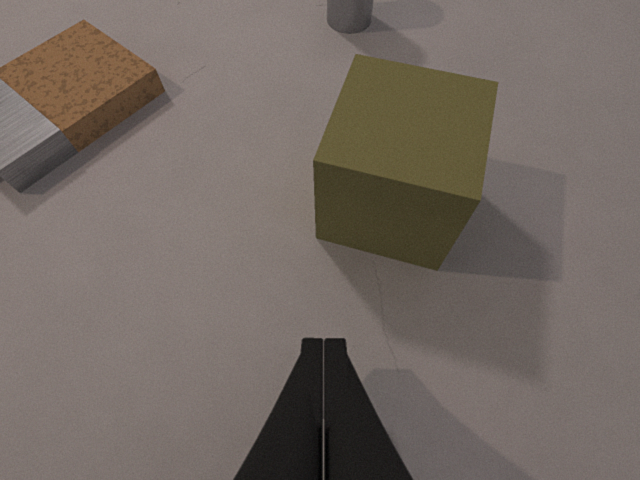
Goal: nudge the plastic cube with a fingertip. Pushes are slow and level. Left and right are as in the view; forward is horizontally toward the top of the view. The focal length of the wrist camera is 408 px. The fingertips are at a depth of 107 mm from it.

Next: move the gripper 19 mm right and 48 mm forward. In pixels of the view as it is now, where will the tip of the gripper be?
[382, 210]

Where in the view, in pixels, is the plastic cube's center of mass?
[398, 167]

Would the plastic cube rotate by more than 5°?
No
